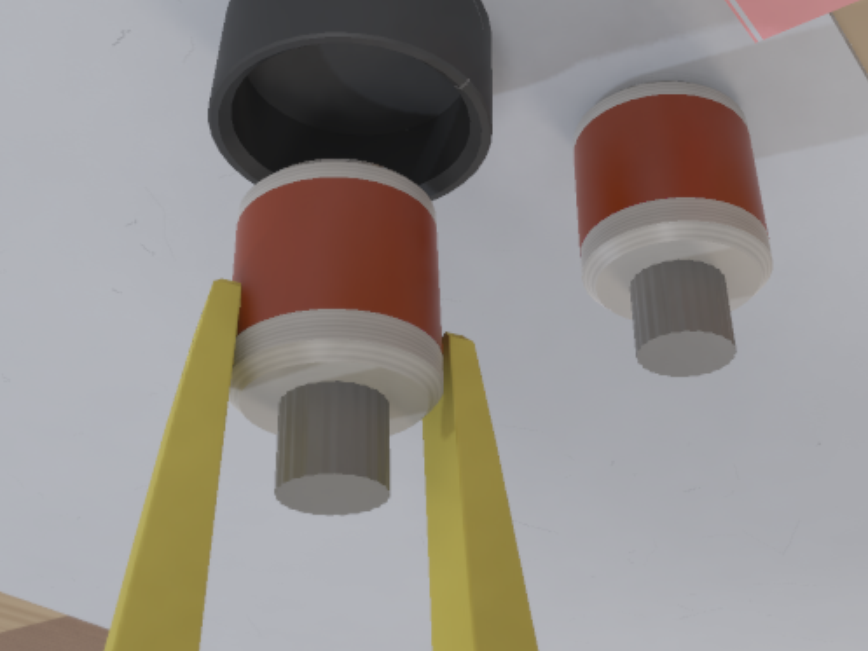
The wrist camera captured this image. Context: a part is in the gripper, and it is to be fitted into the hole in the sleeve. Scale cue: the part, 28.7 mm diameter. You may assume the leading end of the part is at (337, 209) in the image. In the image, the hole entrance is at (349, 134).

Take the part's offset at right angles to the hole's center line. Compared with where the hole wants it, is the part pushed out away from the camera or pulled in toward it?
Pushed out
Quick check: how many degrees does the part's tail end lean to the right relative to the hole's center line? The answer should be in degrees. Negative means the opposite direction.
4
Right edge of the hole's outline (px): (468, 144)
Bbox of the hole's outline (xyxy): [230, 51, 469, 203]
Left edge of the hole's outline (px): (229, 123)
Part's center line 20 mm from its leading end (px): (335, 331)
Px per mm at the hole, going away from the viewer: 4.3
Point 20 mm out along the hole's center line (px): (339, 247)
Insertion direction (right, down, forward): [0.05, -0.80, 0.60]
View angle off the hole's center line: 51 degrees
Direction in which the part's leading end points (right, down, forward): [-0.01, -0.80, 0.60]
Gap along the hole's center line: 9.7 mm
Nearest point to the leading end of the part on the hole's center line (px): (345, 187)
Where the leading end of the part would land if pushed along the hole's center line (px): (342, 157)
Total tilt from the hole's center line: 4 degrees
